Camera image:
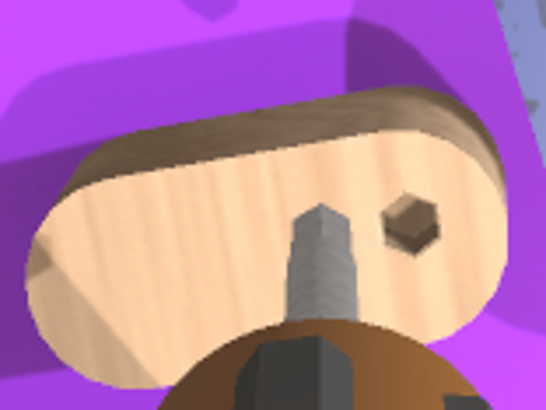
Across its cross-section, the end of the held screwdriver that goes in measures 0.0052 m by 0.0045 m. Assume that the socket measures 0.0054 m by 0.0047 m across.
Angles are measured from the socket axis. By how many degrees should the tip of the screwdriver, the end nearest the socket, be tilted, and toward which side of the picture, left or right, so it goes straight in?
3° to the right
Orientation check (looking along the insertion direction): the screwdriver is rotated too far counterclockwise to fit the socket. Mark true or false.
False
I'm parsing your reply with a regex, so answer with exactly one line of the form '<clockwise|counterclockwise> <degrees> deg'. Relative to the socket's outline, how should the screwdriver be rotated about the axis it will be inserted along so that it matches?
counterclockwise 9 deg
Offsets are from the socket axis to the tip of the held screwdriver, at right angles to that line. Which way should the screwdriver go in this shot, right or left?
It should go right.
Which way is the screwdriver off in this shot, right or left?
It's off to the left.
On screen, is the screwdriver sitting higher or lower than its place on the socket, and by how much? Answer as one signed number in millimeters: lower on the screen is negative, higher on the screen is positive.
+4 mm
